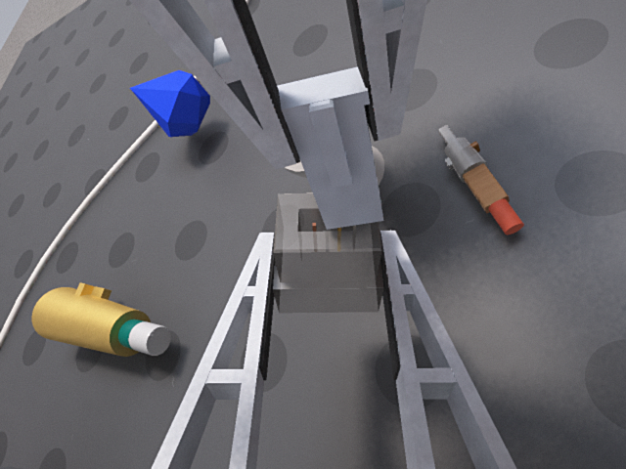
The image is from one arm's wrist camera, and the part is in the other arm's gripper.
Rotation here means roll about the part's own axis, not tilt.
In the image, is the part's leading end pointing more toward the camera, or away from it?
away
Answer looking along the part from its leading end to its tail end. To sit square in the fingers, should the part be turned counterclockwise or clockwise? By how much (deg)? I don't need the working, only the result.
clockwise, 7°
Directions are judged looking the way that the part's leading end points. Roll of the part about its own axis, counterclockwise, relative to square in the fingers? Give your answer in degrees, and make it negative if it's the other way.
-7
